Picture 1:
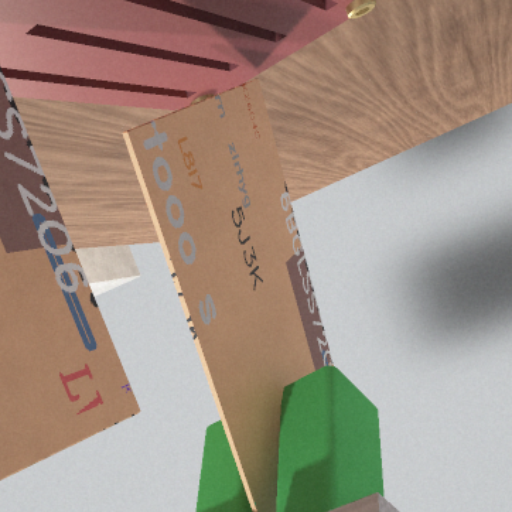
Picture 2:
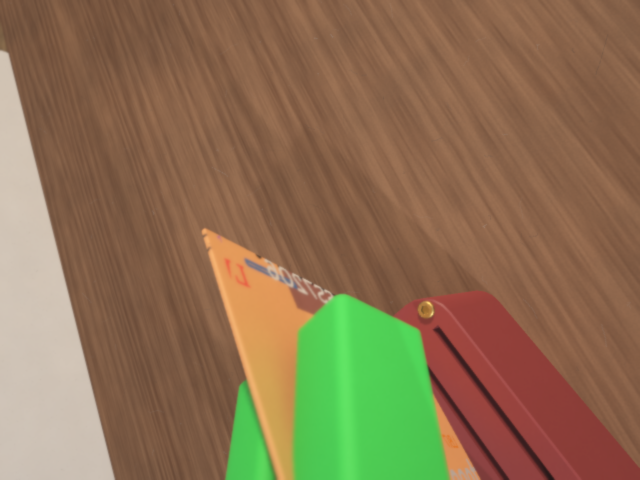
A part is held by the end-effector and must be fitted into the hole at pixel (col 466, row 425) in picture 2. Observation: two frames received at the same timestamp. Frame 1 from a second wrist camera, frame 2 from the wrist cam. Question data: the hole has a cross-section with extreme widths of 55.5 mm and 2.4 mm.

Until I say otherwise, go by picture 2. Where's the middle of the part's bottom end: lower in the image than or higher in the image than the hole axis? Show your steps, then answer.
Tip at (436, 403), hole at (466, 425)
Gap along the axis ≈ 7.6 mm
Pushed straight in, it lands at (445, 397)
Its miss has a component of 24.5 px toward the top of the picture
Scale that way ≈ 3.4 px/mm
Offset = 24.5 / 3.4 = 7.2 mm
Answer: Higher
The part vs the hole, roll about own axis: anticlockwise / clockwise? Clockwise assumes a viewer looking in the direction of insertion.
Clockwise
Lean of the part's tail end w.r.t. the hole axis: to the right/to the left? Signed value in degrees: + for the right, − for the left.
1
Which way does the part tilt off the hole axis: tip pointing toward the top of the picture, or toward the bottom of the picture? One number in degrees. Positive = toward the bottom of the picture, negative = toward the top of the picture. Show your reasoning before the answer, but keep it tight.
Tip at (436, 403)
50 mm back along its center line: (356, 385)
If it were straight, that would be at (348, 463)
The difference has a component of 75.4 px toward the top of the picture
At about 4.98 px/mm, that's 75.4 / 4.98 = 15.1 mm
Its tail end leans asin(15.1 / 50) = 18° that way, so its tip points toward the bottom of the picture
Answer: 18
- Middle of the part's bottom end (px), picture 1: (201, 100)
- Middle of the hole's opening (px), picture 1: (152, 52)
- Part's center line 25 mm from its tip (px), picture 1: (242, 239)
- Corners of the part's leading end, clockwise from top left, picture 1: (126, 130), (251, 80), (255, 78), (131, 128)
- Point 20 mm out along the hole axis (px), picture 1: (197, 171)
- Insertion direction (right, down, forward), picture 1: [-0.36, -0.92, -0.13]
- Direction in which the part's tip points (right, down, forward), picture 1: [-0.29, -0.86, -0.42]
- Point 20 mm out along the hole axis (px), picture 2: (443, 447)
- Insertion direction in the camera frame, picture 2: [0.57, 0.05, 0.82]
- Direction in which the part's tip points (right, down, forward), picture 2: [0.53, 0.35, 0.77]
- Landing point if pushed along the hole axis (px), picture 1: (185, 57)
